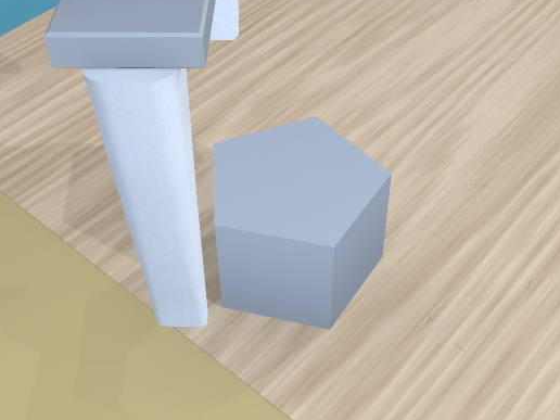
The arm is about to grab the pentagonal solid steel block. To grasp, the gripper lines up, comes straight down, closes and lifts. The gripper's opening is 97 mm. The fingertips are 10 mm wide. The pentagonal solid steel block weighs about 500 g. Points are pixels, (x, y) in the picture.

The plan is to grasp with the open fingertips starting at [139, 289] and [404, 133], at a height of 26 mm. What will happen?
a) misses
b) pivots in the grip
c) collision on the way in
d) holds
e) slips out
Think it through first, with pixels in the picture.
Way in: clear.
The fingers overlap it by 10 mm from their tips.
Width at the pads: 49 mm
Once gripped, the pads press on it head-on.
Weight: about 500 g
Center of mass: [293, 221], 3 mm horizontally from the middle of where it's gripped
The pads can hold that.
Answer: d
